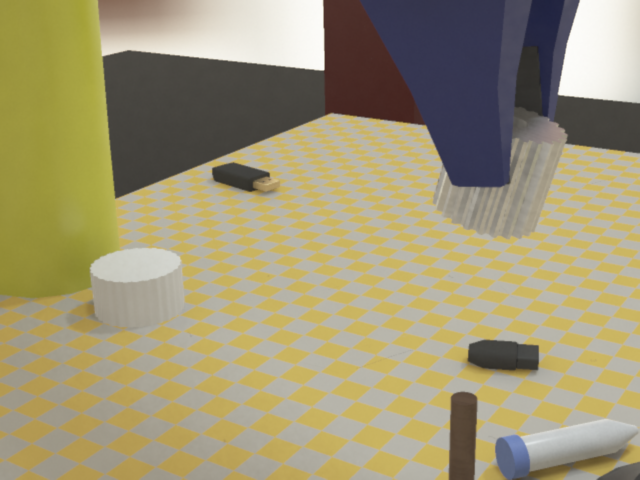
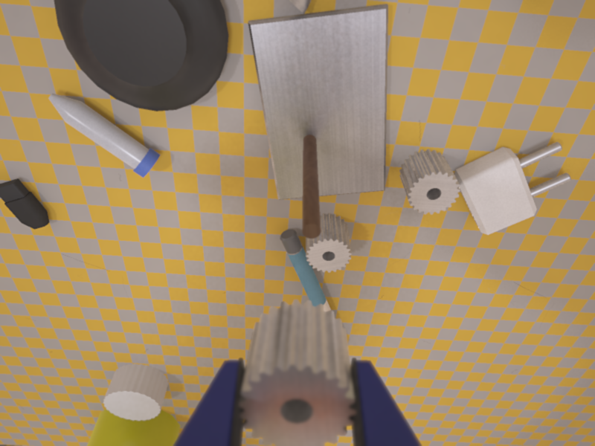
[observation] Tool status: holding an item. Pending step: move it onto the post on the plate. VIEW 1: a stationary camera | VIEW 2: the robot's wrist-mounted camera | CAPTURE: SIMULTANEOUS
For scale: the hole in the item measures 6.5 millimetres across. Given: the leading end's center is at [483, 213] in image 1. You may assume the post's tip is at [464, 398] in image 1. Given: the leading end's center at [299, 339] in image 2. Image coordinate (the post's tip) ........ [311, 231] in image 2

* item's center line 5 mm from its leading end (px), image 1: [490, 192]
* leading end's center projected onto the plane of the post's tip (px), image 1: [476, 393]
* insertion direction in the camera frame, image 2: [0.01, -0.61, 0.80]
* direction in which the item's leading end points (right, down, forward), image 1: [-0.20, 0.87, 0.45]
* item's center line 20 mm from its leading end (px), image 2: [296, 405]
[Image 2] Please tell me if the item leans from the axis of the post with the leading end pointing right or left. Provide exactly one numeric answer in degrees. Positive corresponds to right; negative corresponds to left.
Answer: 1
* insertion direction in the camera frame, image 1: [0.02, 0.93, 0.36]
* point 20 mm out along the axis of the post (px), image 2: [312, 274]
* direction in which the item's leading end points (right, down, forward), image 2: [0.03, -0.39, 0.92]
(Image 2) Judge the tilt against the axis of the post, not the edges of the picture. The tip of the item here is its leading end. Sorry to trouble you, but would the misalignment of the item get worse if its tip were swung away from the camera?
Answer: Yes
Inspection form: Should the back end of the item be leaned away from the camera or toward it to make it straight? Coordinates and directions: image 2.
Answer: The back end should be leaned 15° away from the camera.
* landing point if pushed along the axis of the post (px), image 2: [300, 227]
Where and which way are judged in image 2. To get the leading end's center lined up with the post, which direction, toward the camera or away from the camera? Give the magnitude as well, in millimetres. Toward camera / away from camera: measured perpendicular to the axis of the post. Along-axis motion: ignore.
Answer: away, 2 mm
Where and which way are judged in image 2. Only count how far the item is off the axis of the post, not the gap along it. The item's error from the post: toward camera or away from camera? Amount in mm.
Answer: Toward camera, 2 mm.
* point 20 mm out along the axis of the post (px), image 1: [466, 319]
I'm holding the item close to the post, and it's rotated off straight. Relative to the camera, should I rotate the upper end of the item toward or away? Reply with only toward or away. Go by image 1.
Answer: away
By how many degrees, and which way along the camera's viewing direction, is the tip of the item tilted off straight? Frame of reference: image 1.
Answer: 4° away from the camera
